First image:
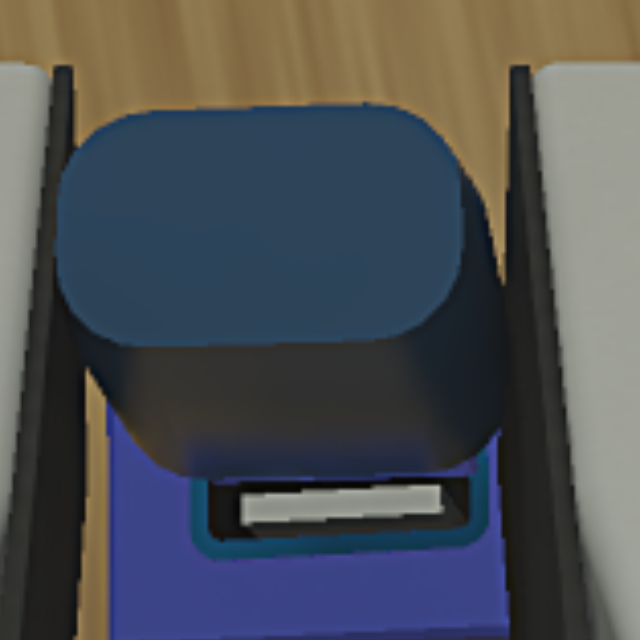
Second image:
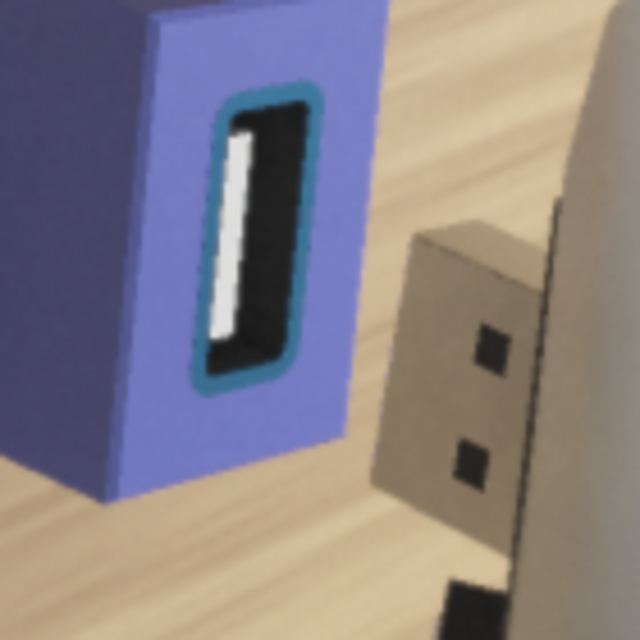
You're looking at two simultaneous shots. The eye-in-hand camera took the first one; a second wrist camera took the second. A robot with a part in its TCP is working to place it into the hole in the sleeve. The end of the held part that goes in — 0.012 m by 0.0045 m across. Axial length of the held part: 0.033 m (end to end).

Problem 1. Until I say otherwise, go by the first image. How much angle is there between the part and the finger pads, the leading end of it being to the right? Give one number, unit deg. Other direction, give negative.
6
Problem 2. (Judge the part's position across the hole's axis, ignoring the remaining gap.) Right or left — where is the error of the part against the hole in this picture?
Right
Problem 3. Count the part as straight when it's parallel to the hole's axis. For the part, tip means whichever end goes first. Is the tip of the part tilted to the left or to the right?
The tip is tilted to the left.
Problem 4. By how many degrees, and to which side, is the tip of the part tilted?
4° to the left
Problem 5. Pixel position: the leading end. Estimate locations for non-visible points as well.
(343,431)
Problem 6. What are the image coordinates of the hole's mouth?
(338,481)
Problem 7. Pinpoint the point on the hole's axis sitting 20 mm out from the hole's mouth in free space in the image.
(258,384)
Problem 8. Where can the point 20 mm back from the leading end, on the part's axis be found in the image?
(295,314)
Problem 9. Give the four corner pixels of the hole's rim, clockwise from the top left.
(207,436), (468,421), (471,528), (208,542)
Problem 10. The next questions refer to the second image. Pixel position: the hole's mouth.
(257,238)
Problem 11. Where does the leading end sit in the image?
(421,350)
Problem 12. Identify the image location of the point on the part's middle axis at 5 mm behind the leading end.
(504,392)
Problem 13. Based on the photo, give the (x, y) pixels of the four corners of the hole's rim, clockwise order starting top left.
(228,112), (310,97), (284,359), (203,380)
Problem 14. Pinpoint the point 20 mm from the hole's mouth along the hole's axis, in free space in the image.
(586,368)
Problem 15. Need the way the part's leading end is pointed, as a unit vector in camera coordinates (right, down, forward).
[-0.76, -0.29, 0.58]
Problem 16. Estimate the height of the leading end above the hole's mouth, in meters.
0.0106
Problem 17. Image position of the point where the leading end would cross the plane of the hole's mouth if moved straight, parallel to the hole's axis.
(252,282)
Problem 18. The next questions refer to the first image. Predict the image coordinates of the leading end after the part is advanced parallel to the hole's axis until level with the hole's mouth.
(381,480)
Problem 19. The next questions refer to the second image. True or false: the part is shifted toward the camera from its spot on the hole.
False
